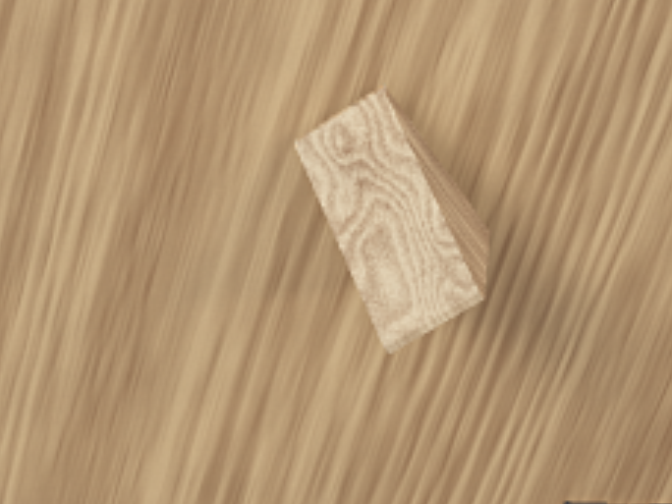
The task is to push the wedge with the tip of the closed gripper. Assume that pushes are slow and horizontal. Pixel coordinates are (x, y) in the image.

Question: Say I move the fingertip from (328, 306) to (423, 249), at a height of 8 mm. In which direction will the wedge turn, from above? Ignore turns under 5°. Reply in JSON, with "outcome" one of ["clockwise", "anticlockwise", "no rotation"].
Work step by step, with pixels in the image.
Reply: In the image, it goes mostly right.
The center of mass is at (404, 227). Projected to the push's height, it's at (406, 219).
The push's line passes below the center of mass.
Pushing right, below the center of mass, turns it counterclockwise.
Answer: {"outcome": "anticlockwise"}
